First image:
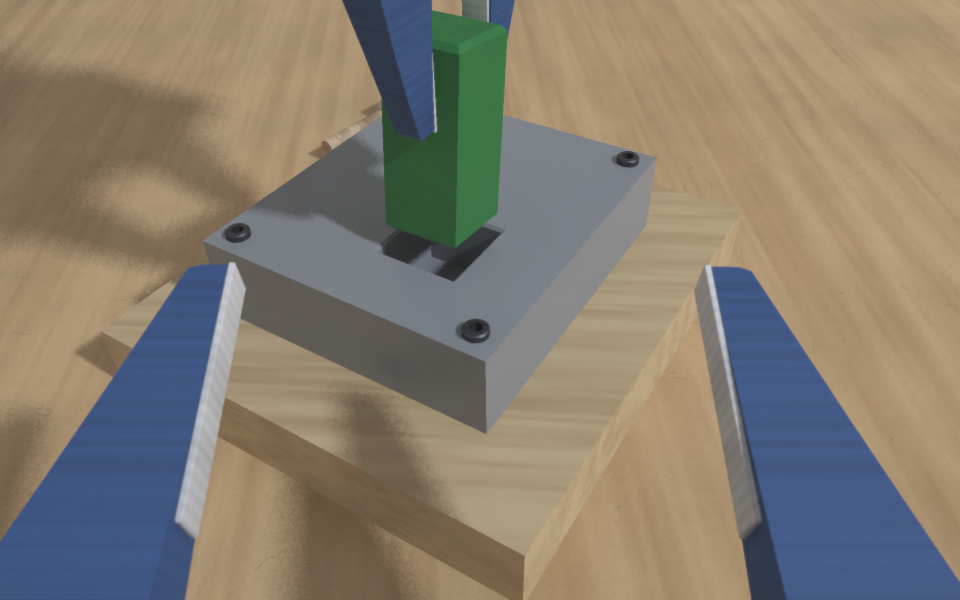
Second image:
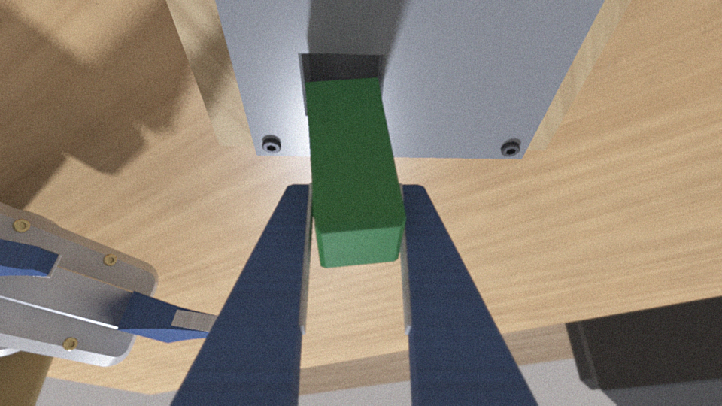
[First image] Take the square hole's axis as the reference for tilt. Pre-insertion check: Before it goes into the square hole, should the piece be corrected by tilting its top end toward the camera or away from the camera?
Its top end should be tilted 5° toward the camera.

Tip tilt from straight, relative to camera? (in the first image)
5° toward the camera.

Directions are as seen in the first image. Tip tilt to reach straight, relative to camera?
5° away from the camera.

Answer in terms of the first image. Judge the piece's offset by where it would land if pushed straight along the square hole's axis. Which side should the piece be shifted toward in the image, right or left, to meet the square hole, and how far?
Left, 0.8 mm

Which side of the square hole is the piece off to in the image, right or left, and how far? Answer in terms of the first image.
Right, 0.8 mm

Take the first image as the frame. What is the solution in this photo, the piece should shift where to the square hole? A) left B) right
A

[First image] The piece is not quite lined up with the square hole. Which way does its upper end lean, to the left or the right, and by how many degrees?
To the right, 3°

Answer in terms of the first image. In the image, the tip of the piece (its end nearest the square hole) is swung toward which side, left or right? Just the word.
left

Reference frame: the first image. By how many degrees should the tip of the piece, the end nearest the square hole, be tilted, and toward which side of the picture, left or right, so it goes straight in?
3° to the right
